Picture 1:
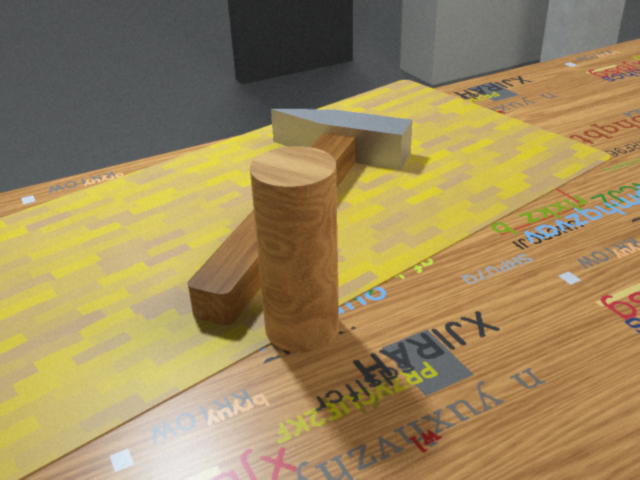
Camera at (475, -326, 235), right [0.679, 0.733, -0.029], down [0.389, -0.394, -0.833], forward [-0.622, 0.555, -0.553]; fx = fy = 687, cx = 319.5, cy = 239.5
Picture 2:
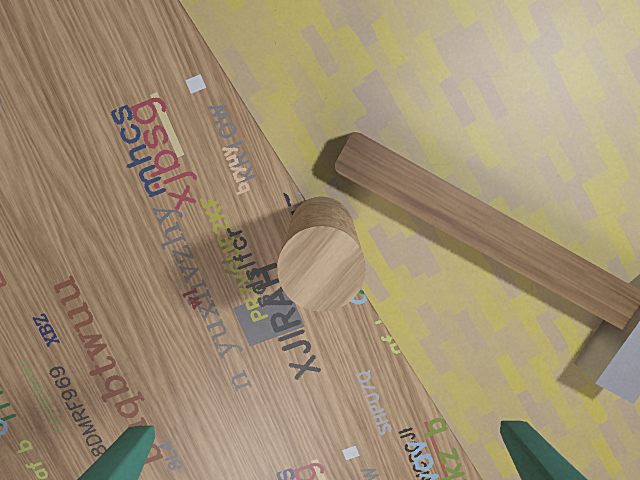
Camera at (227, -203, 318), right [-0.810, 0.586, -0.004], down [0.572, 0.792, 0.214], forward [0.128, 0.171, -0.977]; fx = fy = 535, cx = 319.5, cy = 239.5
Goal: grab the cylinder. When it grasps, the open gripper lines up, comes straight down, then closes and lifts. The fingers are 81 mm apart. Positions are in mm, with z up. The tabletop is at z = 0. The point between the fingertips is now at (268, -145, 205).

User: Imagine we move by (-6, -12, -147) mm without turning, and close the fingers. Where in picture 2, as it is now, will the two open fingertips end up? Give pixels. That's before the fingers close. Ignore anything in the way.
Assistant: (238, 242) and (401, 239)

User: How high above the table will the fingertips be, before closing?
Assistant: 58 mm

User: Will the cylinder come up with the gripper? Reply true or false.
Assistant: true

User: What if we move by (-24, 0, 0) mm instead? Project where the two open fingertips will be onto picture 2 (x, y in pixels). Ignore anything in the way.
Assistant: (234, 377) and (589, 372)

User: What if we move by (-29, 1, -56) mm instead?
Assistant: (275, 291) and (520, 287)
